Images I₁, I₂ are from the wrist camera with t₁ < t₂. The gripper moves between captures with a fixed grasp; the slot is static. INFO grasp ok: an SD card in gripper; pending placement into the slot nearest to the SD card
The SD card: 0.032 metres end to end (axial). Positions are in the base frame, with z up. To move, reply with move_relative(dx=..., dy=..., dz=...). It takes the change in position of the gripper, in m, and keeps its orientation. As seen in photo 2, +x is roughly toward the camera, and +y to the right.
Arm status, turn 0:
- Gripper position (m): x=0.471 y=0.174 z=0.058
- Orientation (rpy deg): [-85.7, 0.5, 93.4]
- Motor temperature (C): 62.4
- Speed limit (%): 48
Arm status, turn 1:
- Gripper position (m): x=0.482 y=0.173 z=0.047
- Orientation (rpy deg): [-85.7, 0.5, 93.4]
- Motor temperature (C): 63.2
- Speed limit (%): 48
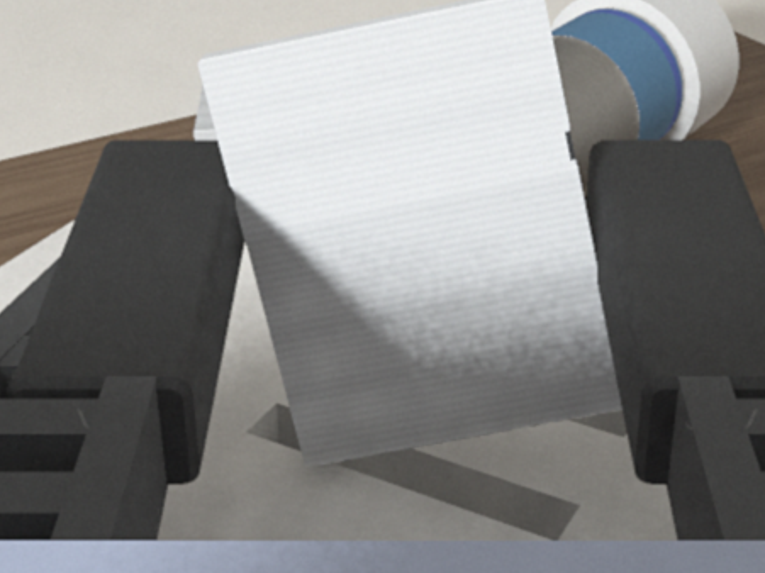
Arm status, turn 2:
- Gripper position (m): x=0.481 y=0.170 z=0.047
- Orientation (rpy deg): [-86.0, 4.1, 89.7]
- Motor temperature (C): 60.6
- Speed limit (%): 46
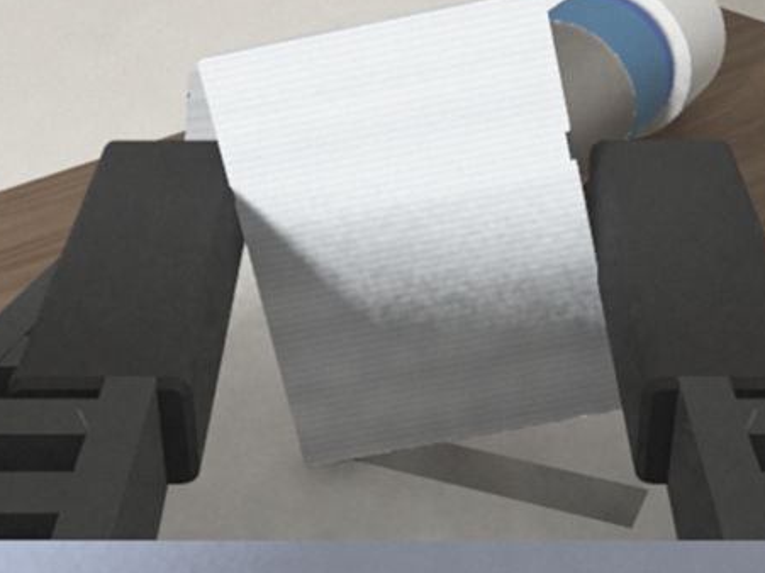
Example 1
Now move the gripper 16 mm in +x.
move_relative(dx=0.016, dy=0.000, dz=0.000)
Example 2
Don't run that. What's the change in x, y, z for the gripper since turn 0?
x=0.010 y=-0.004 z=-0.011
